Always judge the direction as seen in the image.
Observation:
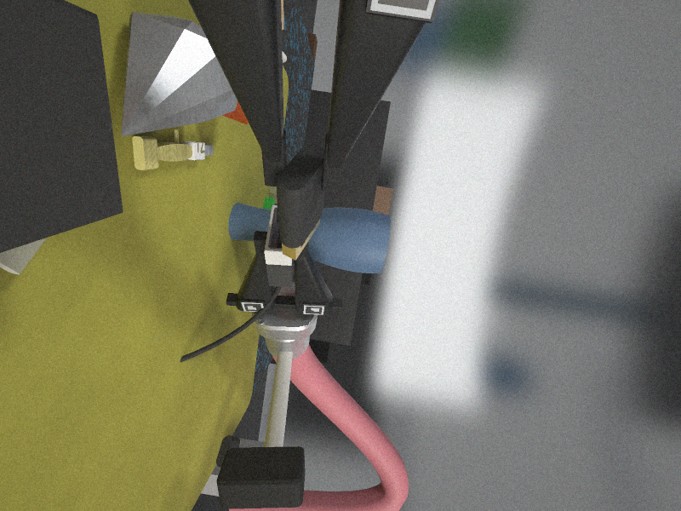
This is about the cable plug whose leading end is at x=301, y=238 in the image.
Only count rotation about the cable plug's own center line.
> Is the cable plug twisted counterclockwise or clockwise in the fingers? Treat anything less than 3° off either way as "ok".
Clockwise
